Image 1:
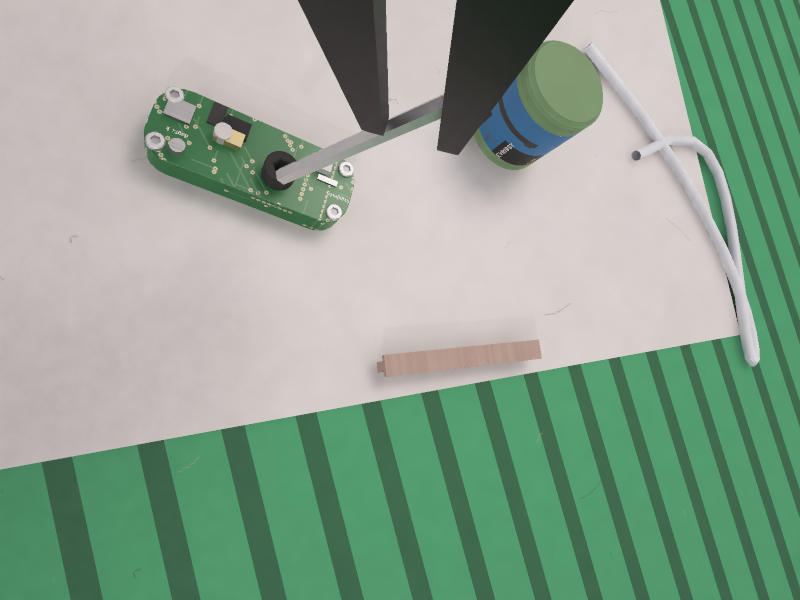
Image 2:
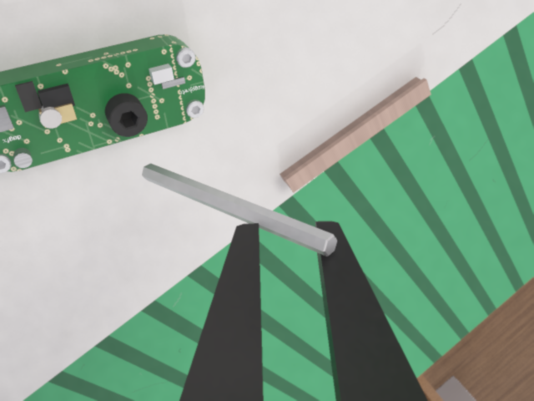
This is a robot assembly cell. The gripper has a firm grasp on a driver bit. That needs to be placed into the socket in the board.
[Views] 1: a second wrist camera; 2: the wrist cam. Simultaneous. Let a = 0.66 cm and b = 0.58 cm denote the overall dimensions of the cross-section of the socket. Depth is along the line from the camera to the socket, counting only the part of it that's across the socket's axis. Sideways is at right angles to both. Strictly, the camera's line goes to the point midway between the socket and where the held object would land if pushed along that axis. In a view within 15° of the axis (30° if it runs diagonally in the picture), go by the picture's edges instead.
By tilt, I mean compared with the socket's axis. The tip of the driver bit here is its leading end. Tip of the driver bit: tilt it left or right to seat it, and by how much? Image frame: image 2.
Right by 25°
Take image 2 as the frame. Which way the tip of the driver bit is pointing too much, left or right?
It points too much to the left.
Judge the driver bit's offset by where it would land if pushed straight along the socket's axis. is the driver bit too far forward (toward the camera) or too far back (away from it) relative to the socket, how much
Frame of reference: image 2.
too far back, 12 mm
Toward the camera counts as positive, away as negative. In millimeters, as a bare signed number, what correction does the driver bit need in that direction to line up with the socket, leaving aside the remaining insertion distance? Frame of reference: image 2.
12
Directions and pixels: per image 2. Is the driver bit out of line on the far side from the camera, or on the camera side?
On the far side from the camera, 12 mm.
